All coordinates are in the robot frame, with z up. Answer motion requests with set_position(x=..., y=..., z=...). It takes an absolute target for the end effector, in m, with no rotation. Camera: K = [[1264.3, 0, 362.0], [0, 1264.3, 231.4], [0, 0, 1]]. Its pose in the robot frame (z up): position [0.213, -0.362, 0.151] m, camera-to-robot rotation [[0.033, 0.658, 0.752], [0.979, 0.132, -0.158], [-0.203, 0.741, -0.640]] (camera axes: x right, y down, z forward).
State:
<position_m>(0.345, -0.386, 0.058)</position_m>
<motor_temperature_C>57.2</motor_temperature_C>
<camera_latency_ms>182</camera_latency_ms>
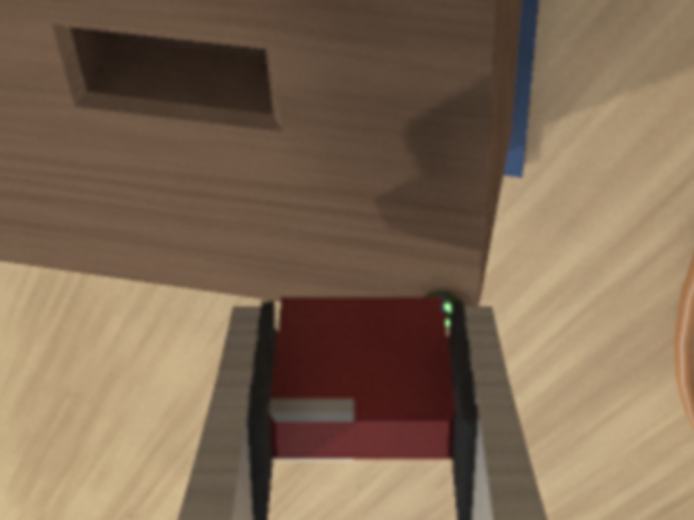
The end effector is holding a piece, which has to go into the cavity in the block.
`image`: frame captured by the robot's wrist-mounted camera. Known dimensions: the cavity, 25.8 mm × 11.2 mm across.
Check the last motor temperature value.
57.2 C
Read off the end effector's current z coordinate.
0.058 m
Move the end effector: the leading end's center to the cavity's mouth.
set_position(x=0.316, y=-0.412, z=0.047)
